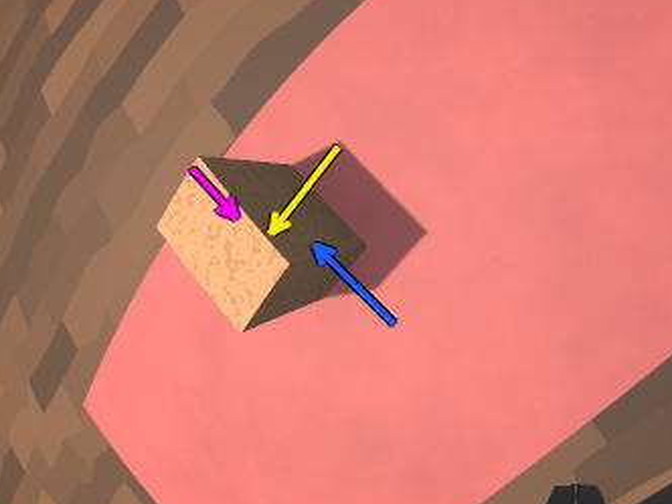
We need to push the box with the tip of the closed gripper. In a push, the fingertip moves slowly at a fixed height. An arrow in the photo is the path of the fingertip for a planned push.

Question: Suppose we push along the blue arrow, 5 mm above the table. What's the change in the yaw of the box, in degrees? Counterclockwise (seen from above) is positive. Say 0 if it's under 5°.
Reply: 0
